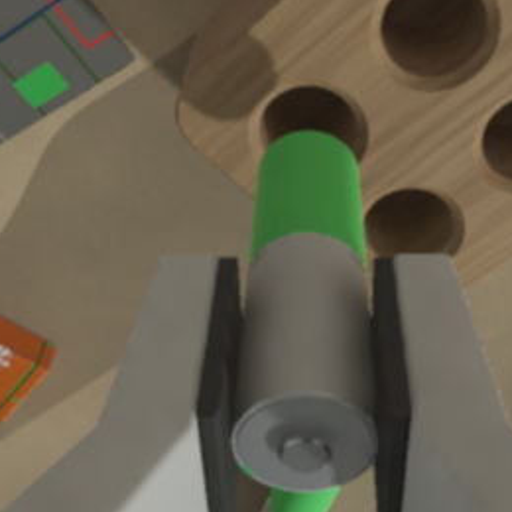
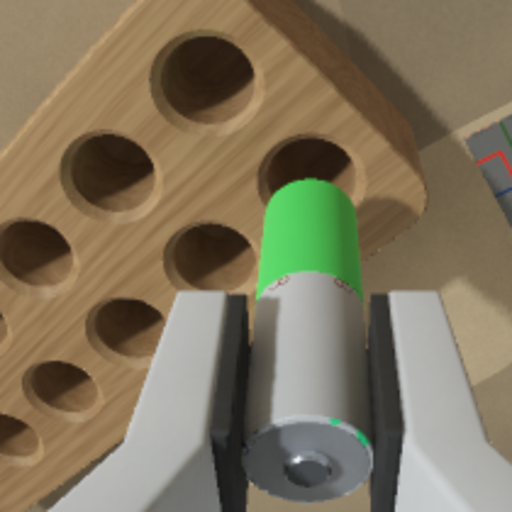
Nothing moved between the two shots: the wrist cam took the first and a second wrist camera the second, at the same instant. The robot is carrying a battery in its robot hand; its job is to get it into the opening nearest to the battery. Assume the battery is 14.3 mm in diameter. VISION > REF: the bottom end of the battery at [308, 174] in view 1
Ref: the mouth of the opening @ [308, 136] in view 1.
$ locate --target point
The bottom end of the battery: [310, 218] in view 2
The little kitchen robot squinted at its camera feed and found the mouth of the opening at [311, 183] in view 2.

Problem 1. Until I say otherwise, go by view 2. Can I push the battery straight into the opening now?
Yes. It's lined up and straight, so push it straight in.
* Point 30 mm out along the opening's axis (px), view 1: [307, 251]
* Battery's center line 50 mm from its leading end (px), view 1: [304, 447]
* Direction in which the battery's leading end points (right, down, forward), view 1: [0.00, -0.60, 0.80]
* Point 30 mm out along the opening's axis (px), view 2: [310, 287]
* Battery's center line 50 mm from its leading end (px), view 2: [307, 464]
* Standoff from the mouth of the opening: 11.5 mm
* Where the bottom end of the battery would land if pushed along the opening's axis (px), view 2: [311, 183]
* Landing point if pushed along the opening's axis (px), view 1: [308, 135]
